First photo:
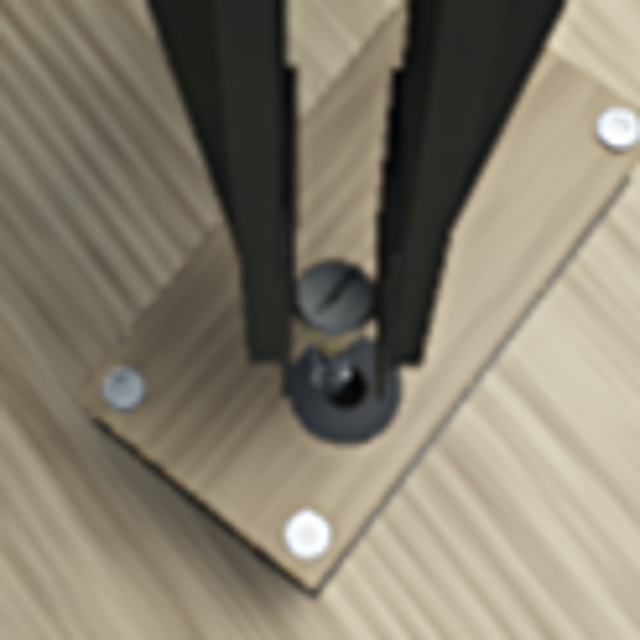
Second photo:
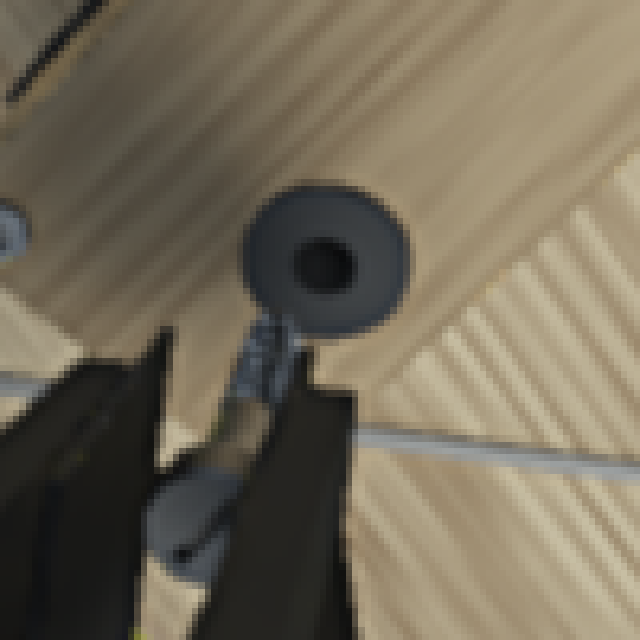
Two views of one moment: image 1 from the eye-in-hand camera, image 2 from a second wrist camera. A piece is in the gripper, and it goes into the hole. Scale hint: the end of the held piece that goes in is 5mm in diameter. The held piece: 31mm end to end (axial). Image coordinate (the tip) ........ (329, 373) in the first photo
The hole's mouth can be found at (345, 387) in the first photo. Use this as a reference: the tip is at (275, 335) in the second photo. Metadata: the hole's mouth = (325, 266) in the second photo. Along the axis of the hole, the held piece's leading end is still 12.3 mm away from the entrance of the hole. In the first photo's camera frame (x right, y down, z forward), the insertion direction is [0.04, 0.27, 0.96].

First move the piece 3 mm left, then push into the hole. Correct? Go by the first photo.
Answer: Not yet. That move goes the wrong way. Swing the piece's rear end 8 degrees down in the image, pivoting on its tip. Shift the piece 3 mm right. Then guide it straight in.
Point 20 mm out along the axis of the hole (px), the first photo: (350, 365)
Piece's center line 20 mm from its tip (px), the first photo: (333, 325)
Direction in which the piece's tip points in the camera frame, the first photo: [0.03, 0.40, 0.92]
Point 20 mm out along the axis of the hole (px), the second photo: (290, 392)
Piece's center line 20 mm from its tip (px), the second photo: (234, 452)
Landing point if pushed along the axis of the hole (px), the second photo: (298, 262)
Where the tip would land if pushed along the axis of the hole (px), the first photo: (327, 386)

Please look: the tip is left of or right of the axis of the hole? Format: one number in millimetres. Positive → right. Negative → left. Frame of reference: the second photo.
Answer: -3
